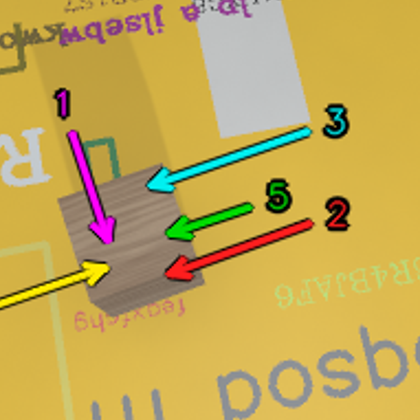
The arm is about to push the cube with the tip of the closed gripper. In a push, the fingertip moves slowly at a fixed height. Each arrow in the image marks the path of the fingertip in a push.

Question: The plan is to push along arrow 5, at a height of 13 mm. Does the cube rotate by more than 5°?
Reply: No
